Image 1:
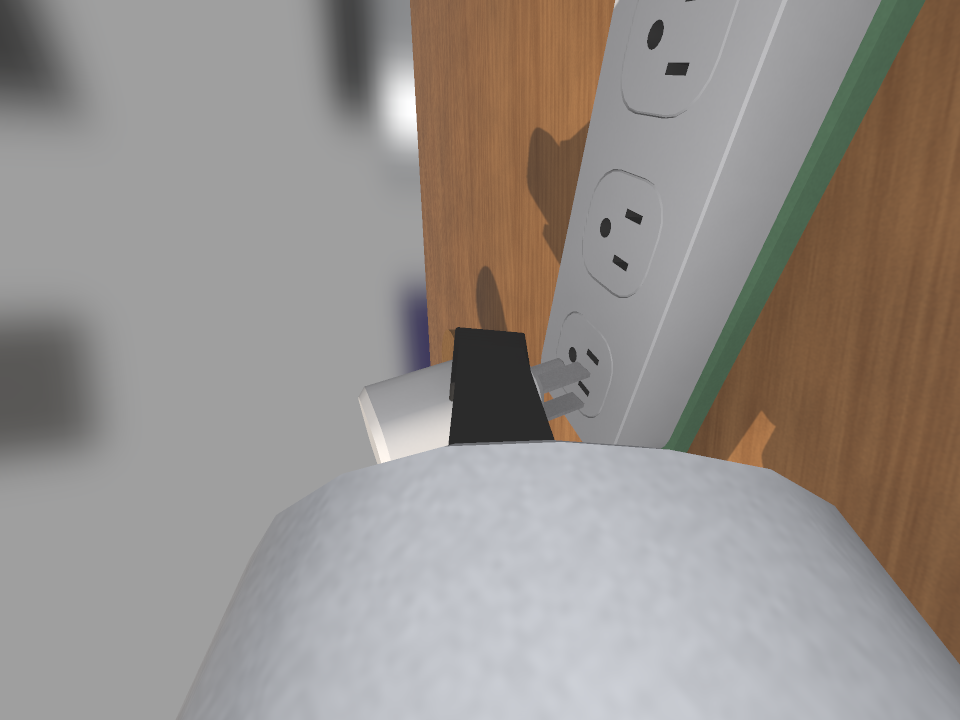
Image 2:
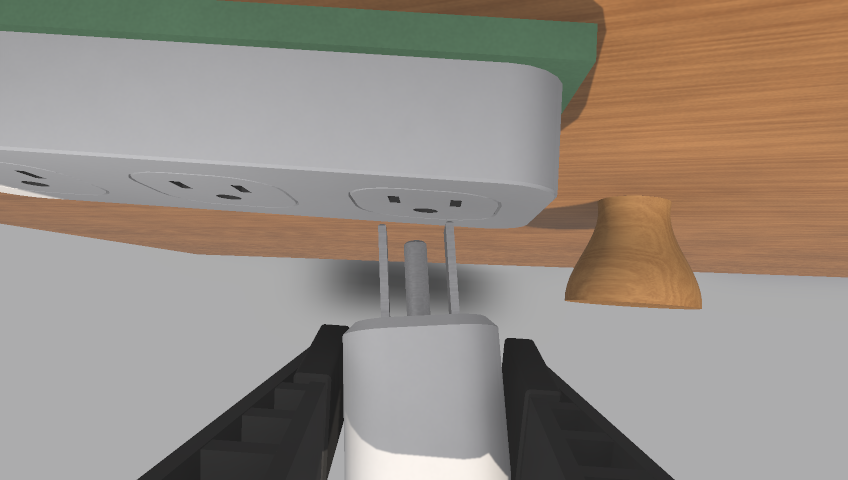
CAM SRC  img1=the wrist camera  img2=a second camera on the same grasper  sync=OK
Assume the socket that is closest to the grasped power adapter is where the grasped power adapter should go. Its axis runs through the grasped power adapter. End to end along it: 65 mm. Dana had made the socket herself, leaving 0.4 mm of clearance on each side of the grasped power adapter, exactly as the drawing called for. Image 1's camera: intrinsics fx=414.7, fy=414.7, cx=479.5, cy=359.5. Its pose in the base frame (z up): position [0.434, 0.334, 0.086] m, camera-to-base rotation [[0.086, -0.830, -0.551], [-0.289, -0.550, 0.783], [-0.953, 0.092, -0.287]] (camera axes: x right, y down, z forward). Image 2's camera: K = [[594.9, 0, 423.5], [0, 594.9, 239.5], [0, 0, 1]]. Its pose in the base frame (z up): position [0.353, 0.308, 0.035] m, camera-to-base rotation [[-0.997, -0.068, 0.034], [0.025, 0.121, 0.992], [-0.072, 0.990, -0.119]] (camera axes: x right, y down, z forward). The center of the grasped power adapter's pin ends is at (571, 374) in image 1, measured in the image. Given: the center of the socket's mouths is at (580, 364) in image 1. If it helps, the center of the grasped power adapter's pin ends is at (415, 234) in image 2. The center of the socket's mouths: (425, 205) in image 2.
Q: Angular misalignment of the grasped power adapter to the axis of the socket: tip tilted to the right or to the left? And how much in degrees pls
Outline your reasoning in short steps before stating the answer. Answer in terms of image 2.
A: Tip at (415, 234)
30 mm back along its center line: (423, 387)
If it were straight, that would be at (404, 386)
The difference has a component of 18.8 px to the right
At about 5.22 px/mm, that's 18.8 / 5.22 = 3.6 mm
Its rear end leans asin(3.6 / 30) = 7° that way, so its tip points to the left
Answer: Left, 7°
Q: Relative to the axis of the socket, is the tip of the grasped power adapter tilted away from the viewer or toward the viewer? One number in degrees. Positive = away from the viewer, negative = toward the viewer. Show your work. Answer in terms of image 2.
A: If it were straight, the grasped power adapter would be seen about 83° from end-on
It's seen about 73° from end-on
Its rear end leans 83 - 73 = 10° toward the viewer, so its tip points away from the viewer
Answer: 10
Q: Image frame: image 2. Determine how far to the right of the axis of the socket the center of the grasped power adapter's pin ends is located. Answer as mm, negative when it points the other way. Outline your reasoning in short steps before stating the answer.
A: Tip at (415, 234), socket at (425, 205)
Gap along the axis ≈ 7.2 mm
Pushed straight in, it lands at (417, 199)
Its miss has a component of 7.8 px to the left
Scale that way ≈ 4.79 px/mm
Offset = 7.8 / 4.79 = 1.6 mm
Answer: -1.6
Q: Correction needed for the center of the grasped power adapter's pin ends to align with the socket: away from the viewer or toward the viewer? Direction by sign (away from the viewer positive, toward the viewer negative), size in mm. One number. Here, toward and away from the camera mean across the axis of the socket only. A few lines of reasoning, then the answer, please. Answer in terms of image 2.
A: Image 2: tip at (415, 234), socket at (425, 205)
Image 1: tip at (571, 374), socket at (580, 364)
Let g be the gap along the axis, d the offset away from image 2's camera, and s the offset to the right in image 2
s ≈ -1.6 mm
In image 2 it looks 5.9 mm out along the axis: 0.98 g + 0.18 d = 5.9
In image 1 it looks 3.1 mm across the axis (down is positive): -0.64 d + 0.77 s = 3.1
Solving: g = 7.3 mm, d = -6.8 mm
Answer: 6.8
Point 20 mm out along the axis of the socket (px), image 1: (526, 370)
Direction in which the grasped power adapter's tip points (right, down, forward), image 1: [0.90, -0.28, 0.33]
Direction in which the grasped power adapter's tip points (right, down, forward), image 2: [-0.05, -0.96, 0.28]
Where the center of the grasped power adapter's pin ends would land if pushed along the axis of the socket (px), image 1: (591, 372)
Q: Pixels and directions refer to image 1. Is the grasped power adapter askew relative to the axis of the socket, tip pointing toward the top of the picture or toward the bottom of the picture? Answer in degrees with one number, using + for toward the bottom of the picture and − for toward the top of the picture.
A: -11
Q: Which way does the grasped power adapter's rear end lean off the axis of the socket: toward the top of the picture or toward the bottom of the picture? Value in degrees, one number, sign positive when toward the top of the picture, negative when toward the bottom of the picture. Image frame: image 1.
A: -11
